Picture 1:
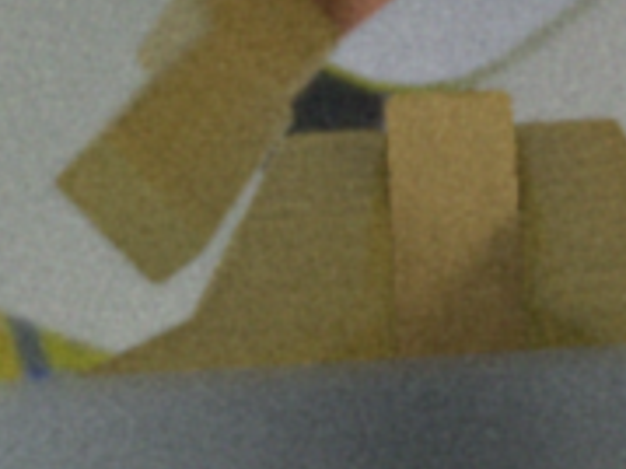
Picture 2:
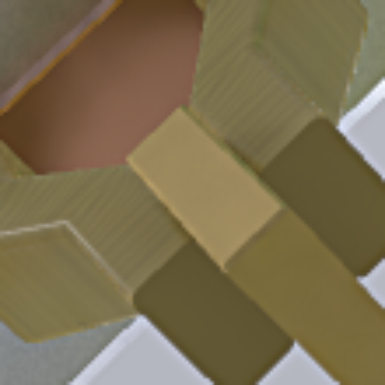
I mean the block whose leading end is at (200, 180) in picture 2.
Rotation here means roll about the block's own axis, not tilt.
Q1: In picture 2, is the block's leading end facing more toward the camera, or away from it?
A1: Toward
